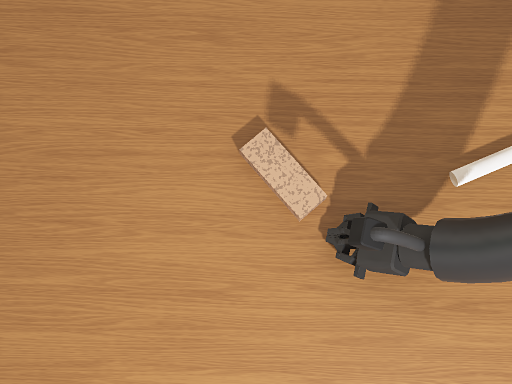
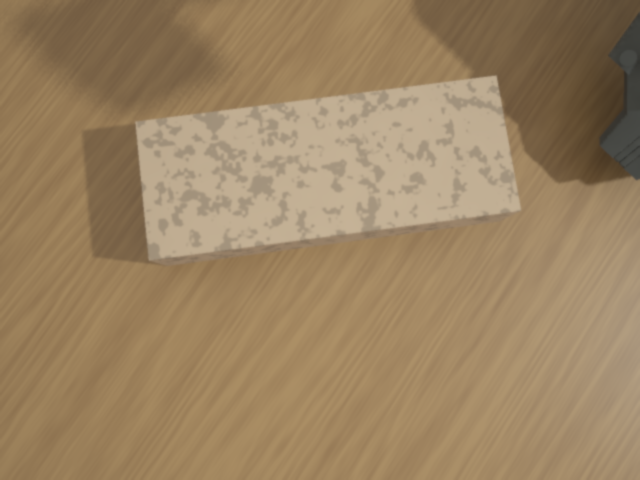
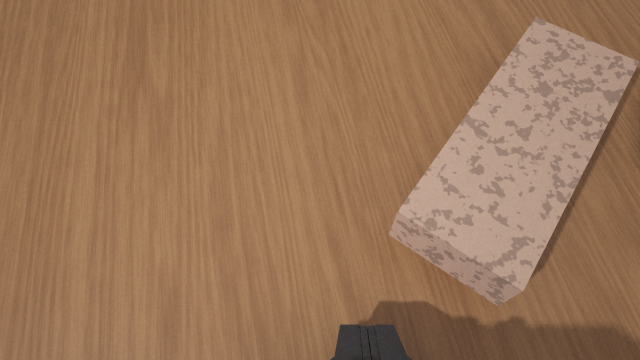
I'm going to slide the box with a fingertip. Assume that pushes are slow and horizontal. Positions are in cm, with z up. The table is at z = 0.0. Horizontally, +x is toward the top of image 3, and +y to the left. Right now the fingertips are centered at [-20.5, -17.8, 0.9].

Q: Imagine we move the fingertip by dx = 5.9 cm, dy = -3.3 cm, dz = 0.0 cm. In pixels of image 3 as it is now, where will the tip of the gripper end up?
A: [446, 176]

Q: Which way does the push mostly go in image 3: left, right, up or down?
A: up

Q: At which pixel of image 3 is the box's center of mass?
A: [519, 144]

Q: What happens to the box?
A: It slides, and turns clockwise by about 10° (seen from above).

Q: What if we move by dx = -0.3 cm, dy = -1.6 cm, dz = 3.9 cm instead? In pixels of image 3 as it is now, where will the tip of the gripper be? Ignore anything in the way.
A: [458, 337]
